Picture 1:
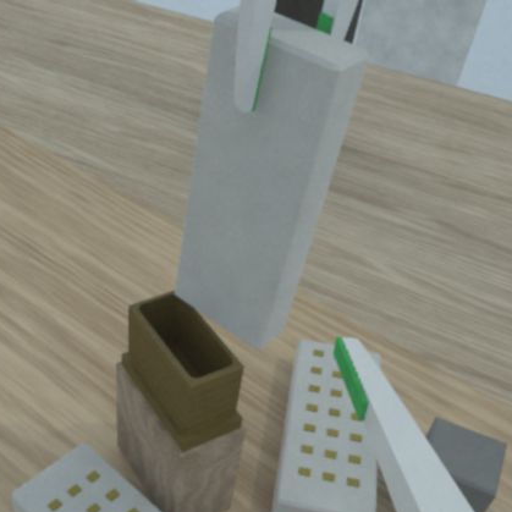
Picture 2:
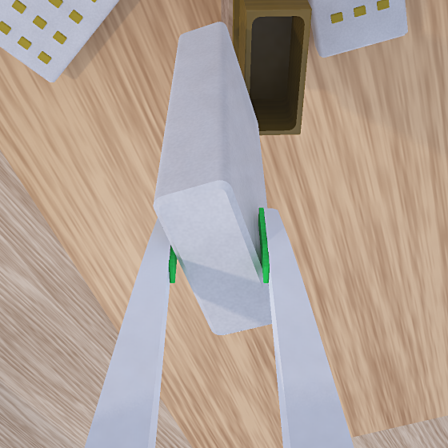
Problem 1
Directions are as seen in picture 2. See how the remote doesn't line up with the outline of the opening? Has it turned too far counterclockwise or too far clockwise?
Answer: counterclockwise

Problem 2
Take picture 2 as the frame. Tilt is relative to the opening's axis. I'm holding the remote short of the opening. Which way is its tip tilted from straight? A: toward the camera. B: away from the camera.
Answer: B

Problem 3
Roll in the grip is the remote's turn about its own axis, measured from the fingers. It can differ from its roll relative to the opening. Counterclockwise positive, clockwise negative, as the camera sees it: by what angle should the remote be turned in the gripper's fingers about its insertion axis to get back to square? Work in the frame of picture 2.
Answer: -18.3°

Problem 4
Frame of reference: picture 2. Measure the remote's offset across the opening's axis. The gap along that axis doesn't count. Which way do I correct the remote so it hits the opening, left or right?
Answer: right

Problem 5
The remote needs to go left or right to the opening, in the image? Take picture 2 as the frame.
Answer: Right

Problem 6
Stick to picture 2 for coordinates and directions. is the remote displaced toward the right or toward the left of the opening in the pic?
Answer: toward the left

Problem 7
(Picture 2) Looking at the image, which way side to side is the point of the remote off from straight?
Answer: Right
